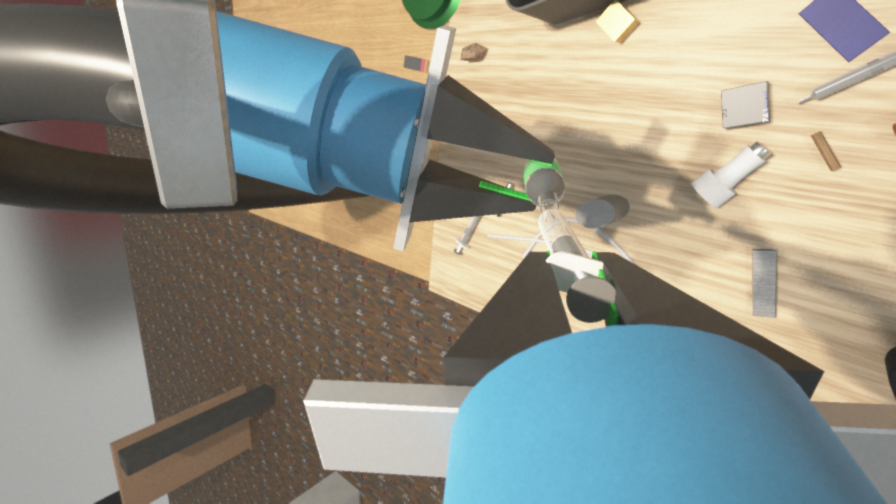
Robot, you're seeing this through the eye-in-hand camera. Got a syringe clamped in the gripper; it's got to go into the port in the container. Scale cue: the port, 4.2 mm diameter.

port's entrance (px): (549, 207)
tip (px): (547, 213)
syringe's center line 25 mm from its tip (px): (556, 231)
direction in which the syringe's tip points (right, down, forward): [0.07, -0.34, 0.94]
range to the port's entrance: 20.3 cm
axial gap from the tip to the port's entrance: 12 mm
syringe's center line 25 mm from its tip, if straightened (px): (553, 243)
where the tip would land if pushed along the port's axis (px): (544, 201)
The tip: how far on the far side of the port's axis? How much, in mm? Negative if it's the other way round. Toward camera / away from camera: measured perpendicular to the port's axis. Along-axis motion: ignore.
-3
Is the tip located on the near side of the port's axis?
yes
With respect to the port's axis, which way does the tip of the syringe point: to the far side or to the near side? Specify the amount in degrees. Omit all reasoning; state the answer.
far side, 9 degrees
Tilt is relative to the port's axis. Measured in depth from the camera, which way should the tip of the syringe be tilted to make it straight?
Toward the camera
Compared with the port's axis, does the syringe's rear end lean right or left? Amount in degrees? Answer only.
right, 5 degrees
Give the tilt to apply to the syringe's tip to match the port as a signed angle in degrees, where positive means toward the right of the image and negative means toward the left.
+5°
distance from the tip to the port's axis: 4 mm
